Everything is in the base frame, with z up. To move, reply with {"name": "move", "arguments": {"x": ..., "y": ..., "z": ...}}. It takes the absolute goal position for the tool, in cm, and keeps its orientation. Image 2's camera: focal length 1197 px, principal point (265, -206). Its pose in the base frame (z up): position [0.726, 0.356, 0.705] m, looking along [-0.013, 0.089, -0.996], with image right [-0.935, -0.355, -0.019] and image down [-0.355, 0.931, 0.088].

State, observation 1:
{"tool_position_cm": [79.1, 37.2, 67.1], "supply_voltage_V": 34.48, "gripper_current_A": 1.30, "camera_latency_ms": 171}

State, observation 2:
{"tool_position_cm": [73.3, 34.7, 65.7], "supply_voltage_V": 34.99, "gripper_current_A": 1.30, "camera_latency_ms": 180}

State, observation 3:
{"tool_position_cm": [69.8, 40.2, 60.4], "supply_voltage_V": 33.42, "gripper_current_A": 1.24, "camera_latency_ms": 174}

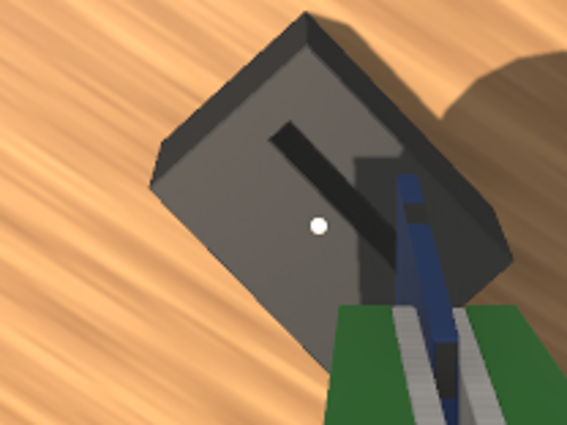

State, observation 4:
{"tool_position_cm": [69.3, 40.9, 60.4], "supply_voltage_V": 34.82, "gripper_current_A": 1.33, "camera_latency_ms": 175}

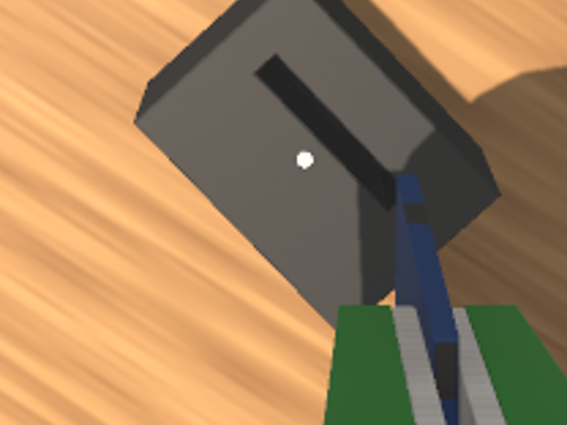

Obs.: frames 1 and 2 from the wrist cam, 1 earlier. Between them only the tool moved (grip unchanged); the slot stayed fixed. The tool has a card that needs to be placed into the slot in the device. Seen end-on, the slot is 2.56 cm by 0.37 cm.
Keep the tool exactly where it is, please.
{"name": "move", "arguments": {"x": 69.3, "y": 40.9, "z": 60.4}}
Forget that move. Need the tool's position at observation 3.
[69.8, 40.2, 60.4]
